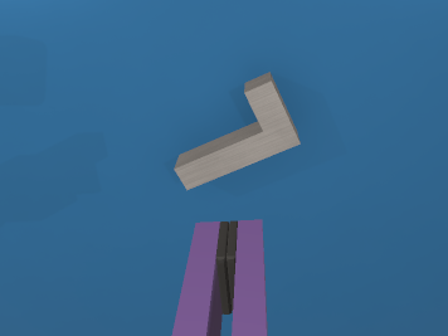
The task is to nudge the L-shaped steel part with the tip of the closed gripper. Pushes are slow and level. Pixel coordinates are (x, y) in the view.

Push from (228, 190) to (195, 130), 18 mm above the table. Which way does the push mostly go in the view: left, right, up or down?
up

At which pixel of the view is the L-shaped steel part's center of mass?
(244, 137)

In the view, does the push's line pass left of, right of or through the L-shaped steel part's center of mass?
Left of it

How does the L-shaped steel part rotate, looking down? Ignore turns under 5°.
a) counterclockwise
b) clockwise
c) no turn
b
